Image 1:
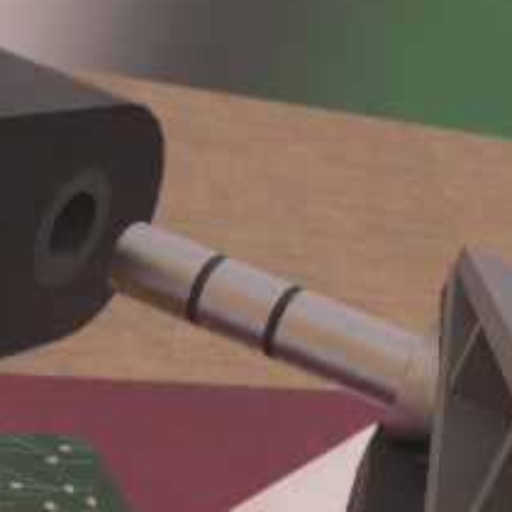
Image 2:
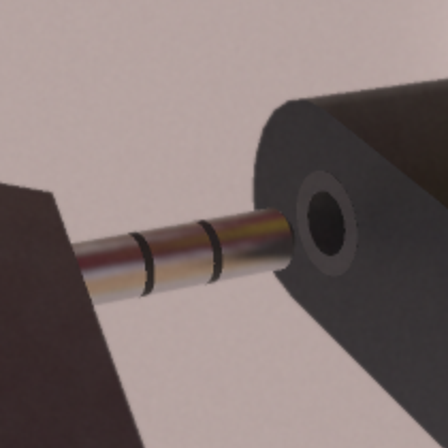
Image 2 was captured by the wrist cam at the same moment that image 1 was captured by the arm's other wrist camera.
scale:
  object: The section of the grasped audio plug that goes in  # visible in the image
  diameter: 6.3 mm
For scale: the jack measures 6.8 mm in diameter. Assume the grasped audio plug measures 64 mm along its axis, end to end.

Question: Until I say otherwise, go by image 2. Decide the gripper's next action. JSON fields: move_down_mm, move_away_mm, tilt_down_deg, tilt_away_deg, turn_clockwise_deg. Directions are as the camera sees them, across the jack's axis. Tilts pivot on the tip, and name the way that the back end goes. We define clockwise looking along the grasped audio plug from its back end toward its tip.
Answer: {"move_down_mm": -0.6, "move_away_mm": 0.8, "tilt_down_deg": -1, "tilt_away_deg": 0, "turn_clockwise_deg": 0}
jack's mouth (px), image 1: (72, 227)
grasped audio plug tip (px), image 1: (120, 252)
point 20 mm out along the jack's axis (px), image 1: (264, 311)
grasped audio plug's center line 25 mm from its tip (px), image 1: (371, 358)
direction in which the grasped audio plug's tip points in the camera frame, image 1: [-0.89, -0.30, 0.34]
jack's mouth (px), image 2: (326, 223)
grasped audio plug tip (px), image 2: (283, 237)
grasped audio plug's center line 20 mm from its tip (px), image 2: (107, 269)
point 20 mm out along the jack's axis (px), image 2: (156, 253)
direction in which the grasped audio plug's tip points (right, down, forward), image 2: [0.92, -0.14, 0.38]
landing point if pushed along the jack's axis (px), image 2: (331, 228)
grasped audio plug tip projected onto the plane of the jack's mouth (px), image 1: (65, 228)
